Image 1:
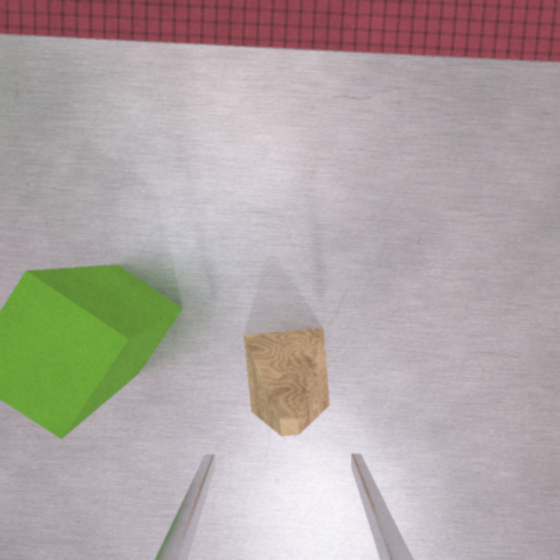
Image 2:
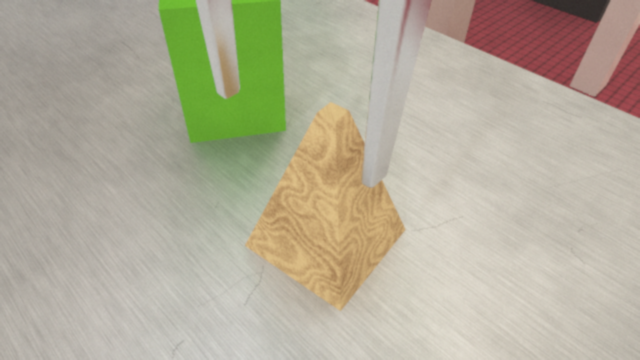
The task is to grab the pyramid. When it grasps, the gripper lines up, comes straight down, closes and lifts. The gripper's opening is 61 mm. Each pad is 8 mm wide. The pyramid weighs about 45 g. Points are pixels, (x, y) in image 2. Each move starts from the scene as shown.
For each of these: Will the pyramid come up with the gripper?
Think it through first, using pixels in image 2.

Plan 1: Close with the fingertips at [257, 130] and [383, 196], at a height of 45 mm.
Way in: clear.
The fingers overlap it by 26 mm from their tips.
Width at the pads: 23 mm
Once gripped, the pads press on it about 15° from head-on.
Weight: about 45 g
Center of mass: [328, 207], 1 mm horizontally from the middle of where it's gripped
The pads can hold that.
Answer: Yes.

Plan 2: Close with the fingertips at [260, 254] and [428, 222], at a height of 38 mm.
Way in: clear.
Between the pads: nothing. They close 7 mm to the side of it.
Answer: No.
